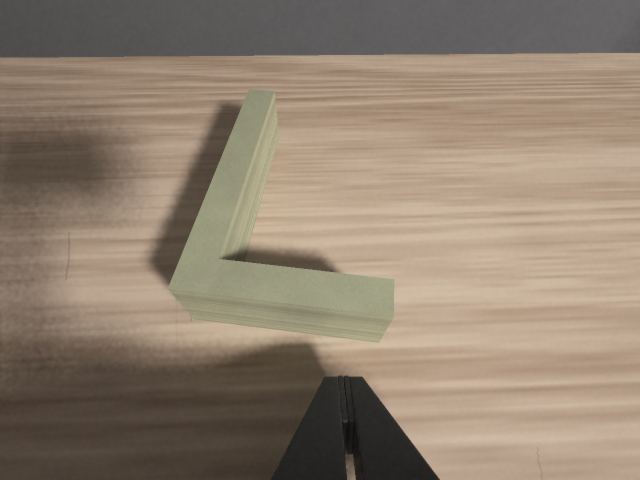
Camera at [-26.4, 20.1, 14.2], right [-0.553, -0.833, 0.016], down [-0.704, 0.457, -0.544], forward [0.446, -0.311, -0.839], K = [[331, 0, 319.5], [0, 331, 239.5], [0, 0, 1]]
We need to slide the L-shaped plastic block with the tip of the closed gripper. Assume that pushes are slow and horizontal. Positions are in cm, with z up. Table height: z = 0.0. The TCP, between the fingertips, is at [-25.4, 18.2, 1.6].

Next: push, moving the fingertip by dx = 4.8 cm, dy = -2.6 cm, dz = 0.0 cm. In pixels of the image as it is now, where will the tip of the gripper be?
[325, 256]

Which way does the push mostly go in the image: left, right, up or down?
up

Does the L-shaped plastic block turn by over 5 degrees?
Yes.

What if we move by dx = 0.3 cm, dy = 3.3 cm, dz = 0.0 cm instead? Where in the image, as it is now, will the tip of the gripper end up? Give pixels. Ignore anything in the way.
[255, 444]
